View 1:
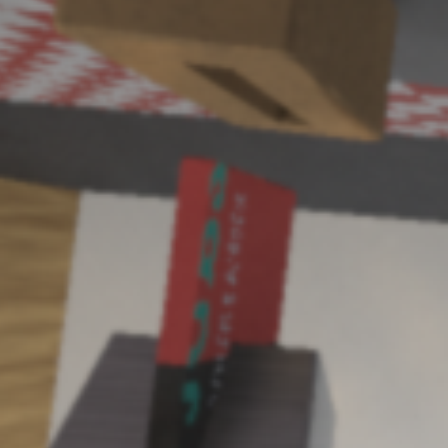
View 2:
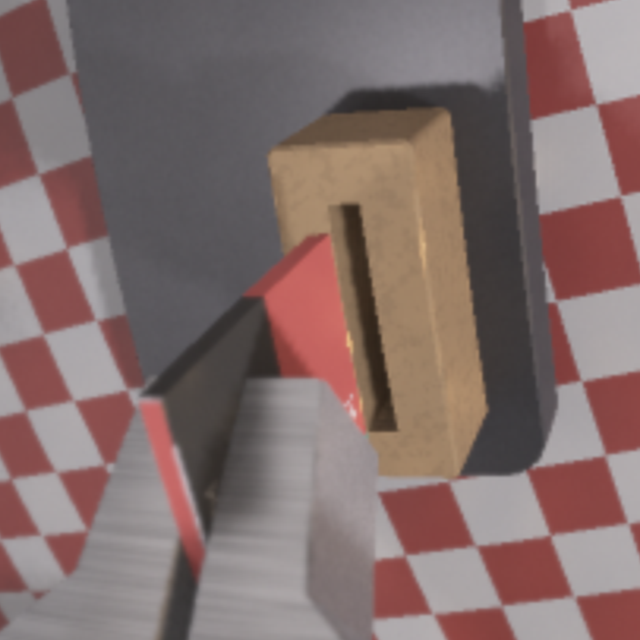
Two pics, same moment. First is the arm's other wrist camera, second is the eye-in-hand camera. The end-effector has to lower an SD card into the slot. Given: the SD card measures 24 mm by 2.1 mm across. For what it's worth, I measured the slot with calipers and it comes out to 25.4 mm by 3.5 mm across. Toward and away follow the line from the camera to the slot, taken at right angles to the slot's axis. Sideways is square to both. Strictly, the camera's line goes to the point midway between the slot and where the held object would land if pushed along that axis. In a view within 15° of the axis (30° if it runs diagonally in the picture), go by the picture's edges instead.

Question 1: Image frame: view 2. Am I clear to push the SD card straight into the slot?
Yes. It's lined up and straight, so push it straight in.
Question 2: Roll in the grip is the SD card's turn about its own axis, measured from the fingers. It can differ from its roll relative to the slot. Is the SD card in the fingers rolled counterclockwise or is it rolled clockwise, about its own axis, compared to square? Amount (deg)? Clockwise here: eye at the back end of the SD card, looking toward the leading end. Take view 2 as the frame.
0°
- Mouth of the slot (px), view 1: (258,99)
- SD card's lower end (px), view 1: (248,175)
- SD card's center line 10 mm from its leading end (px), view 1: (234,293)
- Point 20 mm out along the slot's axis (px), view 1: (229,335)
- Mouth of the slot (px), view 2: (362,323)
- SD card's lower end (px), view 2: (341,351)
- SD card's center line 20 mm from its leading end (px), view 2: (258,460)
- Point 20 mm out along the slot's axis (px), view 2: (288,420)
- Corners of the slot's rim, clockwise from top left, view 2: (327,204), (359,203), (398,431), (368,431)
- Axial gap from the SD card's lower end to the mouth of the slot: 6.5 mm
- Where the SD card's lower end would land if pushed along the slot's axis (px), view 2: (362,323)
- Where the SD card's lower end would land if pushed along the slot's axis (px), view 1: (258,99)
